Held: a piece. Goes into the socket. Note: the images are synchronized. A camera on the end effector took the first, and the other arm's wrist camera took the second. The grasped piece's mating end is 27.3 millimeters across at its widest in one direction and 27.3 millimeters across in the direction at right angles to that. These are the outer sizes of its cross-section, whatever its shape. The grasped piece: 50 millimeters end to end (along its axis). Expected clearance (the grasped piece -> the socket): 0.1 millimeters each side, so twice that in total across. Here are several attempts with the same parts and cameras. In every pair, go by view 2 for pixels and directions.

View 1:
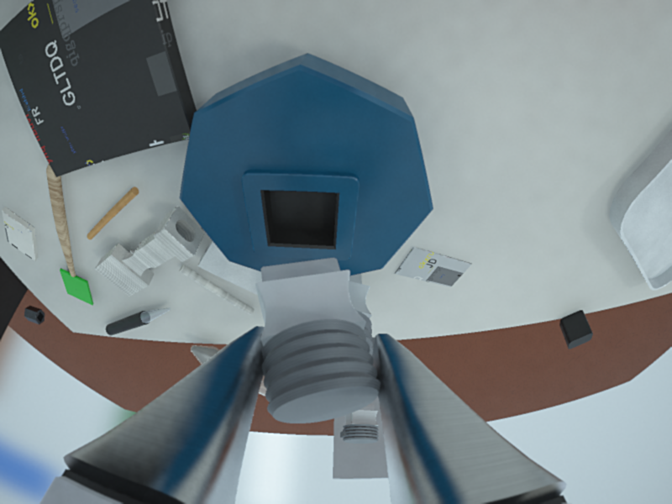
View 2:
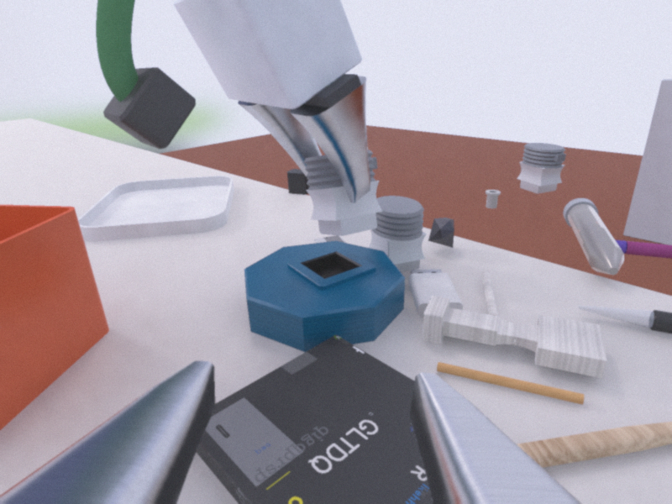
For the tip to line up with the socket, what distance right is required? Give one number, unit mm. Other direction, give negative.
-12.0

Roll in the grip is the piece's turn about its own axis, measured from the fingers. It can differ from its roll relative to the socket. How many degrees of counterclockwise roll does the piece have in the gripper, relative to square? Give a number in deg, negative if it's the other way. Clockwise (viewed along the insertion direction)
0

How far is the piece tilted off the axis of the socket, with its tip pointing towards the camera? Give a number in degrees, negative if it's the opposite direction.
14
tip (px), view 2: (348, 231)
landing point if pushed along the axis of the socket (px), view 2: (348, 257)
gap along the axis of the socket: 18.9 mm

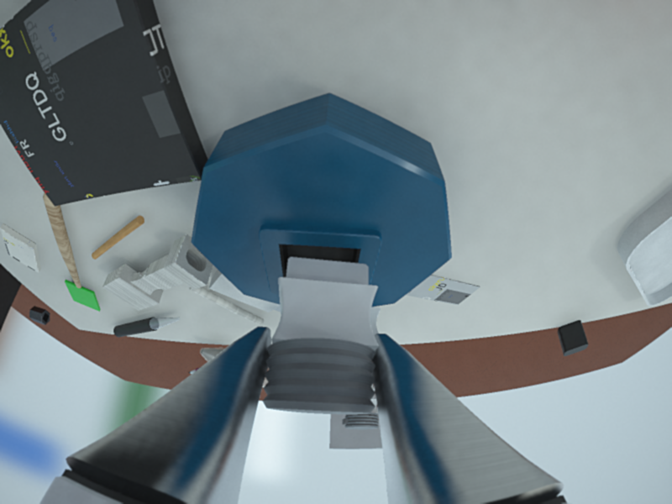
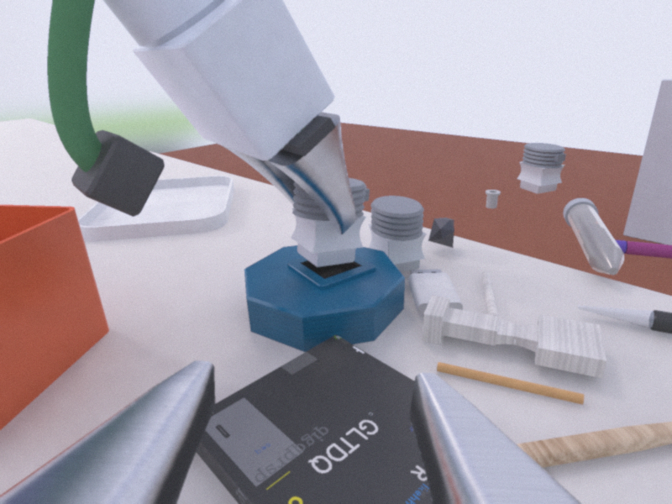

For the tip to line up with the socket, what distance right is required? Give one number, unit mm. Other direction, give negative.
3.3

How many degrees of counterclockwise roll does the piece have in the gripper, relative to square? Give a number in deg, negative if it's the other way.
-5

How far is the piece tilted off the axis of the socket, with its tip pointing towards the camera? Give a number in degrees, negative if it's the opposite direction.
4
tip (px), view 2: (325, 257)
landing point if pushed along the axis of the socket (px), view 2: (325, 264)
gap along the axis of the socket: 4.8 mm

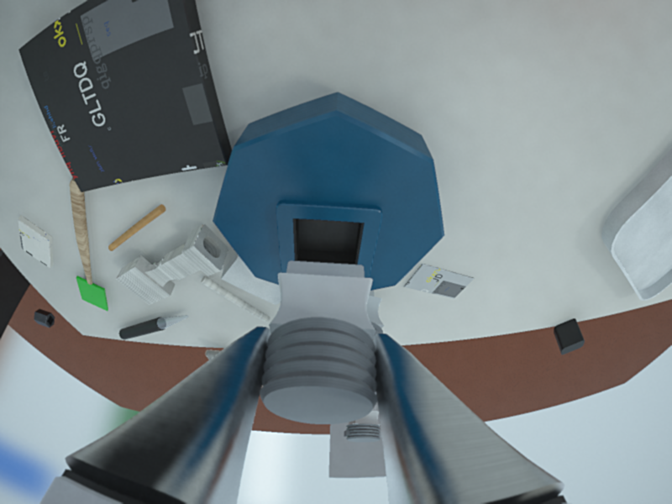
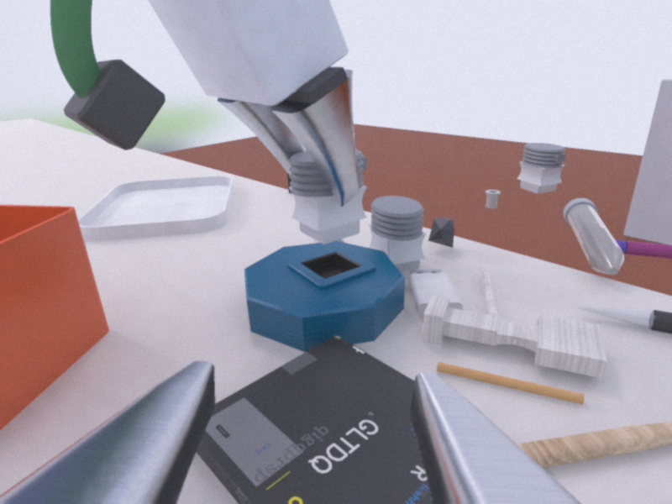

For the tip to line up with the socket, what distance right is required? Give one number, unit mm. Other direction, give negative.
0.0

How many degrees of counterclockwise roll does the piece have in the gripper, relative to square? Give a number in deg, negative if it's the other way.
0

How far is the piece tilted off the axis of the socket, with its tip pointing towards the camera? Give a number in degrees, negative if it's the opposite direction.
0
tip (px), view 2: (329, 232)
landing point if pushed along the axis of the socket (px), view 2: (330, 264)
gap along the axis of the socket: 22.0 mm

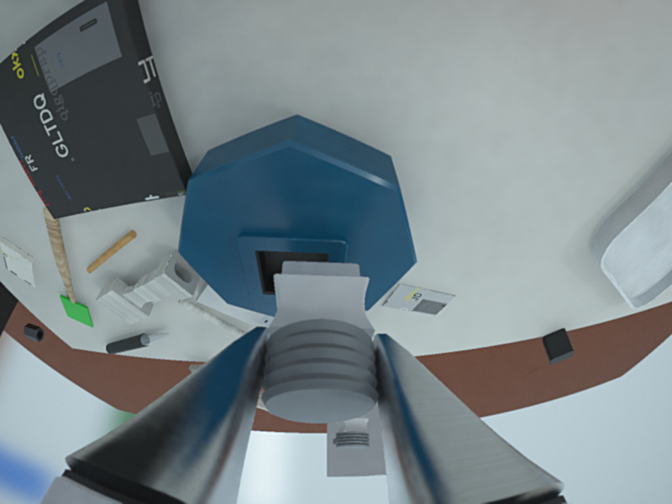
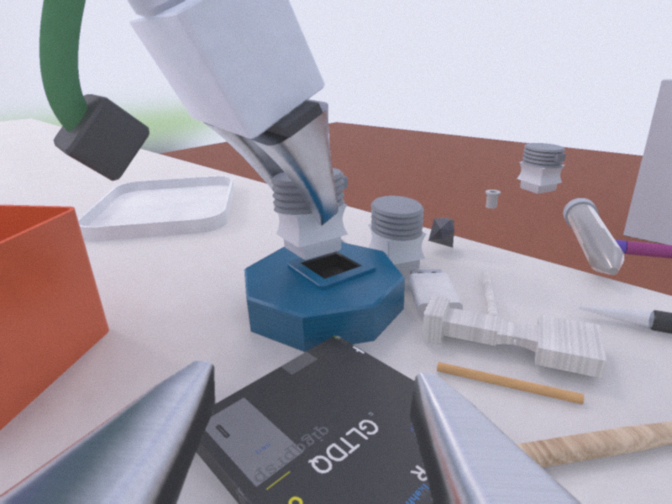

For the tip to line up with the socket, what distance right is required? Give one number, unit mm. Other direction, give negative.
11.5

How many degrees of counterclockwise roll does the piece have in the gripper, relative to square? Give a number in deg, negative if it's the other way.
-2

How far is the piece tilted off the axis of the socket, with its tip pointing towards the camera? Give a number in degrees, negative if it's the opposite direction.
2
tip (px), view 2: (312, 249)
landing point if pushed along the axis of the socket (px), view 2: (313, 261)
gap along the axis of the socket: 8.8 mm

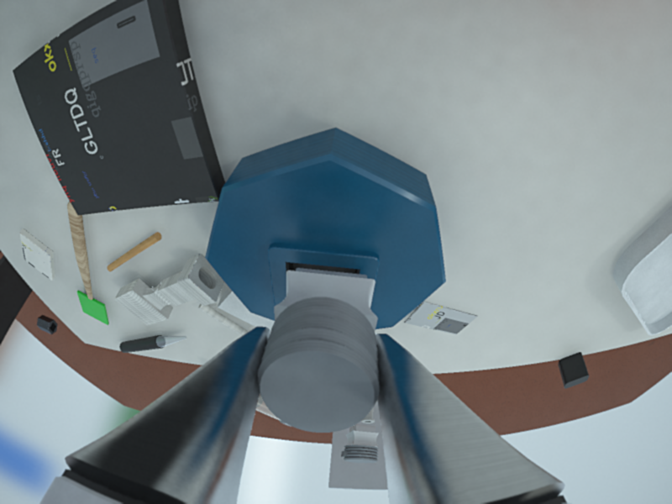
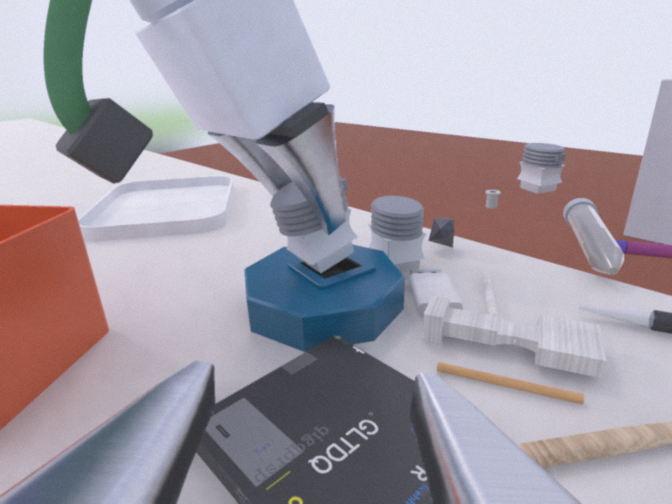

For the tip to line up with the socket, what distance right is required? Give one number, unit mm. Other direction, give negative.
3.0

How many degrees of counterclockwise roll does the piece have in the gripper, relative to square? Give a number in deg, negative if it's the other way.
-1

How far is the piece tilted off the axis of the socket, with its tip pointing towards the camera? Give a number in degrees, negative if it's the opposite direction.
-8
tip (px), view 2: (325, 255)
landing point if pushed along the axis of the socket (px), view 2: (326, 262)
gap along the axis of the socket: 5.0 mm
